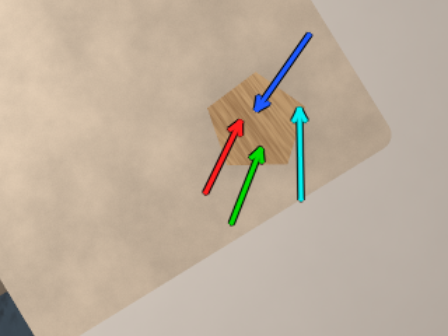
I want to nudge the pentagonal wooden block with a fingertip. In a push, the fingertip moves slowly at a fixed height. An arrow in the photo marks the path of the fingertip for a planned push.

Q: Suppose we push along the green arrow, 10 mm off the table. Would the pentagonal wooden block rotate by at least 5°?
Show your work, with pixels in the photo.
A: The push goes from [231, 223] to [260, 149].
In the photo, it goes mostly up.
The center of mass is at [256, 124].
The push's line passes right of the center of mass.
Pushing up, right of the center of mass, turns it counterclockwise.
Answer: Yes
